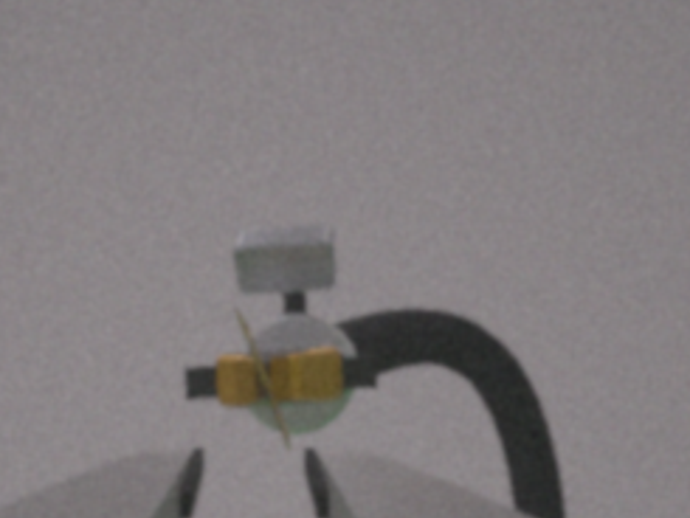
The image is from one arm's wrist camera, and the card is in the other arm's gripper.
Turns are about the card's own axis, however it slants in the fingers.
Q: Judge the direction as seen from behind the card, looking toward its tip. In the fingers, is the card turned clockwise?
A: yes
